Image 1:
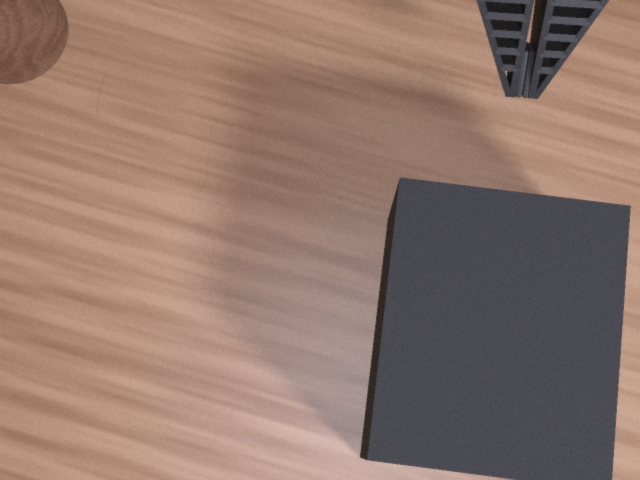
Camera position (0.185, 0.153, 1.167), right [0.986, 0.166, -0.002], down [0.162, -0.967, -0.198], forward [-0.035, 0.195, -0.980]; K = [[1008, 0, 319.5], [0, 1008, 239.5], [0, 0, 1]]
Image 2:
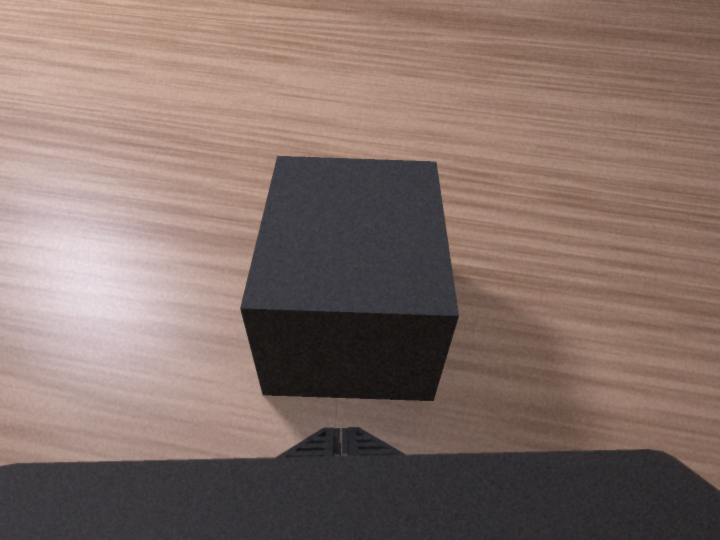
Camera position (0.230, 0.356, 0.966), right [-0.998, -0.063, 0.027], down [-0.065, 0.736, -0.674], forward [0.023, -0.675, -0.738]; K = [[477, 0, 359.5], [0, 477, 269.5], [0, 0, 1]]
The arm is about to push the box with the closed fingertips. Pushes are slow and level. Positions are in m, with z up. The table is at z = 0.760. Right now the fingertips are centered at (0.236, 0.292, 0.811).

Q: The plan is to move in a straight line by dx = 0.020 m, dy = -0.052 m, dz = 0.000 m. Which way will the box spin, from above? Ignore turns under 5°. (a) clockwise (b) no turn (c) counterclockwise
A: a

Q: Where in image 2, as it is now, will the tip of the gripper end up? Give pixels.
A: (302, 313)

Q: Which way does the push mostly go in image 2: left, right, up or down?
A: up

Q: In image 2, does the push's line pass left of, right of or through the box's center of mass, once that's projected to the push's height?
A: Left of it
